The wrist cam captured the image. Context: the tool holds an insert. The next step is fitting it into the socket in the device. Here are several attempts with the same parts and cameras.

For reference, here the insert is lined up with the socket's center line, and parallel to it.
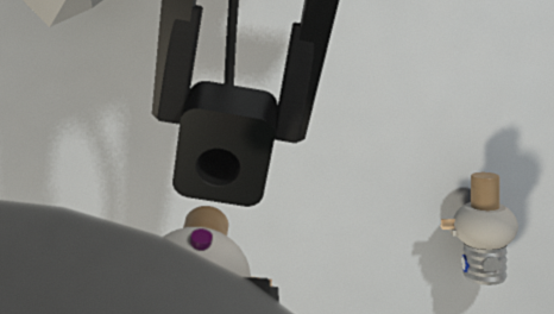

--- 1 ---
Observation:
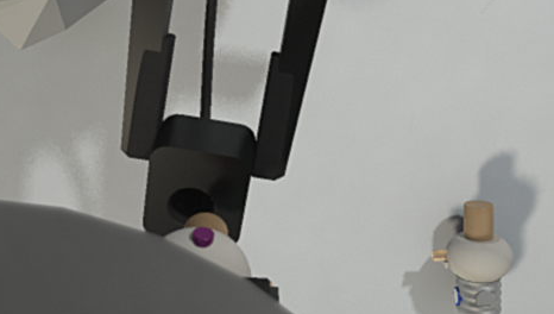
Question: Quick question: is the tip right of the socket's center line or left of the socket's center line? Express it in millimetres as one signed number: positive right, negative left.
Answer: 5

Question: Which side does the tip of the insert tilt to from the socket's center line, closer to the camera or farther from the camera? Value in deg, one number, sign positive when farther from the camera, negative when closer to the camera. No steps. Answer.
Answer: 6

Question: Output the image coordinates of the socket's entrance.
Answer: x=191, y=207

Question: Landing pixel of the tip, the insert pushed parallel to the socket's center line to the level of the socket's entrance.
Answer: x=210, y=208

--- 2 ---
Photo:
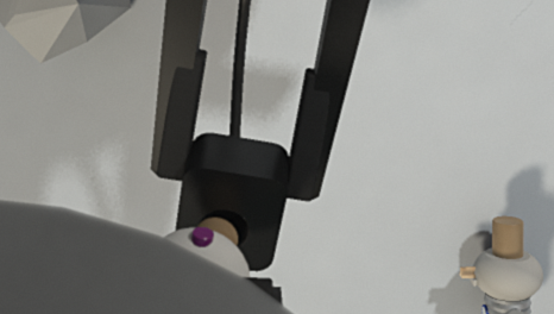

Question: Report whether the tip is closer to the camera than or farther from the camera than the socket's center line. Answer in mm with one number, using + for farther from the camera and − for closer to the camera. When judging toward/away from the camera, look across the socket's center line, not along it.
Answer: 0

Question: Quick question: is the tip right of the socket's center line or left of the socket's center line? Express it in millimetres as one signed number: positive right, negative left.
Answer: -1

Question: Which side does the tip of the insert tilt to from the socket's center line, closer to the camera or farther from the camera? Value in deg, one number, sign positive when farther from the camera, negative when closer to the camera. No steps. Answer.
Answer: 8

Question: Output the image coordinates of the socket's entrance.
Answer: x=224, y=230

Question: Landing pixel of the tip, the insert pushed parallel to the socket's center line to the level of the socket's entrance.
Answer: x=218, y=230

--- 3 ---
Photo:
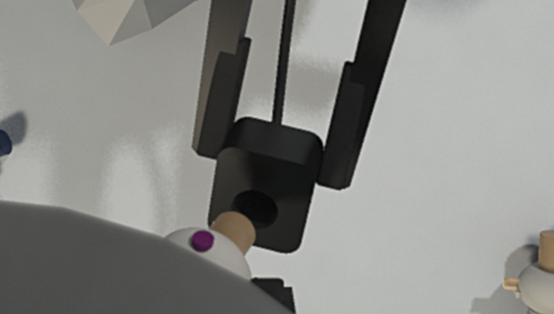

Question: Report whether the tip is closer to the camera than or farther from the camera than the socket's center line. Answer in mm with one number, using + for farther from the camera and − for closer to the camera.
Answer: -2

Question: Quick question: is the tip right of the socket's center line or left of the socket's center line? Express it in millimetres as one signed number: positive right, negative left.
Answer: -3

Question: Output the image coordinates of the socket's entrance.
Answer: x=254, y=210

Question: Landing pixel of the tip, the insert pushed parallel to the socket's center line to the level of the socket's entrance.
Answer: x=247, y=200

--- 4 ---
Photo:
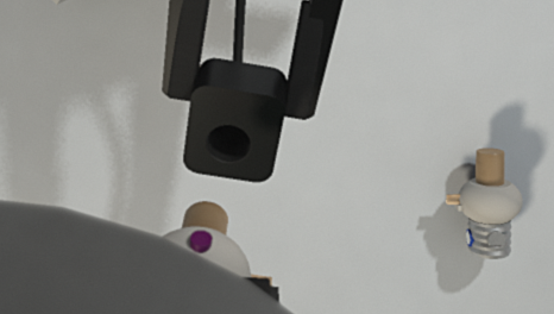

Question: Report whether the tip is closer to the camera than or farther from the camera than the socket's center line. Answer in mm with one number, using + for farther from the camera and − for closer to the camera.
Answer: 3

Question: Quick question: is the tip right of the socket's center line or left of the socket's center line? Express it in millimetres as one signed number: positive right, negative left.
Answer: -2

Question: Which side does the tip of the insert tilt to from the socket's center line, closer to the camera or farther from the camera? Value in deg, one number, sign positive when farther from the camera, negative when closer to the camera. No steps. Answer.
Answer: -2

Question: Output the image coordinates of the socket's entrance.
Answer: x=228, y=144

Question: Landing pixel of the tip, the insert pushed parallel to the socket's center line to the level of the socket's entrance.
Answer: x=219, y=151

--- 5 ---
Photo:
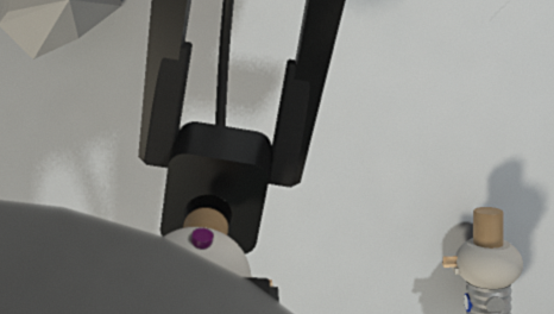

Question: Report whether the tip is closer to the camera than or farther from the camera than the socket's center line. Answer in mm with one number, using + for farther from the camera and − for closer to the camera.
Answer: -4

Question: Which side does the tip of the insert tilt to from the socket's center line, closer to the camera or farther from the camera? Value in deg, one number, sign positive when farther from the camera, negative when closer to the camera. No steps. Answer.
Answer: 2

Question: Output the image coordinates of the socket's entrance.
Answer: x=208, y=214

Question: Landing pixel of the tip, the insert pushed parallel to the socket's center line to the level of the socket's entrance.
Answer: x=210, y=202

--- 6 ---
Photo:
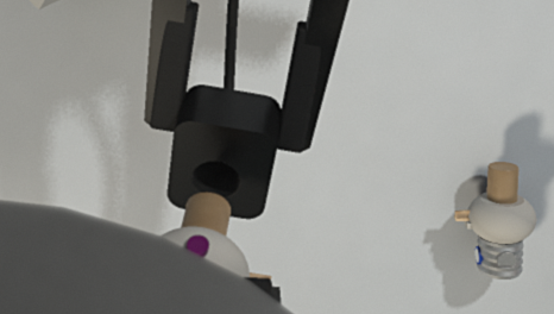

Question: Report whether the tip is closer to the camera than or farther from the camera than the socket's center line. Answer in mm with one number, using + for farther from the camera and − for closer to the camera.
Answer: -1

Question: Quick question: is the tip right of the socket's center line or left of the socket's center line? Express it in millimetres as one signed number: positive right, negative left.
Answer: 0

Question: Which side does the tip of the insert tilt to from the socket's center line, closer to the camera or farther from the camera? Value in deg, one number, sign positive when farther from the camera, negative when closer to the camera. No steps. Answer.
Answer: -7

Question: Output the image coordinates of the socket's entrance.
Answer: x=215, y=180

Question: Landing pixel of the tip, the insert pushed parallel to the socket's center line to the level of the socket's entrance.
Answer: x=215, y=175

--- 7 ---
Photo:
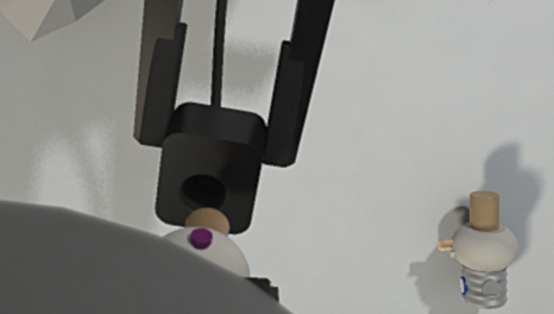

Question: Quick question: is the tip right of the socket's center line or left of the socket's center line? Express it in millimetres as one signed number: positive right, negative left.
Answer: 3

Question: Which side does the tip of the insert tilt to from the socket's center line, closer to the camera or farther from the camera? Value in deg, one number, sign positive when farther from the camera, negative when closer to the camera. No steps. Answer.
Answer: 2

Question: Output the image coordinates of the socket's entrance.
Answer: x=203, y=194

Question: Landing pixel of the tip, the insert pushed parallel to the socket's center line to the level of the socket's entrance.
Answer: x=213, y=195
